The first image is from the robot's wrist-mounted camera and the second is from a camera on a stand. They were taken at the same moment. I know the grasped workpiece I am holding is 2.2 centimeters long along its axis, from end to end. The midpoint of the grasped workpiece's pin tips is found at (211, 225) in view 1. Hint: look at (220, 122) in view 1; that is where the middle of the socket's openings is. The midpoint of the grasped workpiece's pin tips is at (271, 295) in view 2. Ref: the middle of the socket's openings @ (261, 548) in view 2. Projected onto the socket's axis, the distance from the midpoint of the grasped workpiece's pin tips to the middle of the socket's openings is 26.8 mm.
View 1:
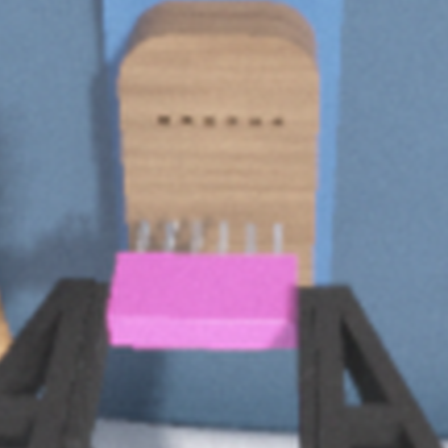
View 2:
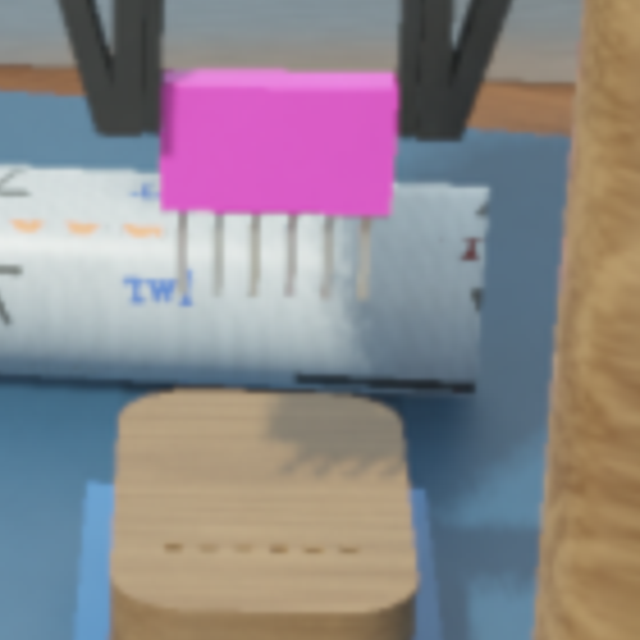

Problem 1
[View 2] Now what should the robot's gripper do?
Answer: It's lined up and straight, so push it straight in.
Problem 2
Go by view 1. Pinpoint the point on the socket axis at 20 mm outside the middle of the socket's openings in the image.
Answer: (214, 196)
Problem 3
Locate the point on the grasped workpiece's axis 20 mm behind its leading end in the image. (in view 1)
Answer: (202, 325)
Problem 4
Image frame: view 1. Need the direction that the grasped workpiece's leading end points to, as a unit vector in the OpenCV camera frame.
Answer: [0.00, -0.42, 0.91]
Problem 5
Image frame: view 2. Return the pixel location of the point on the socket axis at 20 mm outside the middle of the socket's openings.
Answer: (268, 361)
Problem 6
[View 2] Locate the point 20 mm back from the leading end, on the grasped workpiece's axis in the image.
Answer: (278, 95)
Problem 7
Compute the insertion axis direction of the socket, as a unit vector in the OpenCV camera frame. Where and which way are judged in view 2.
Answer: [0.00, 0.88, 0.47]
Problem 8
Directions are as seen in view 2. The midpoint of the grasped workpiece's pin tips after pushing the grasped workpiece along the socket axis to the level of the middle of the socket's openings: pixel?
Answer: (262, 547)
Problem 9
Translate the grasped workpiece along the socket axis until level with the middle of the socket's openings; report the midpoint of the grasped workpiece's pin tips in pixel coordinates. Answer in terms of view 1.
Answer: (219, 122)
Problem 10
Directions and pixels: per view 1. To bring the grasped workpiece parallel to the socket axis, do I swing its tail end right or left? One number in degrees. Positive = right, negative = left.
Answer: 0
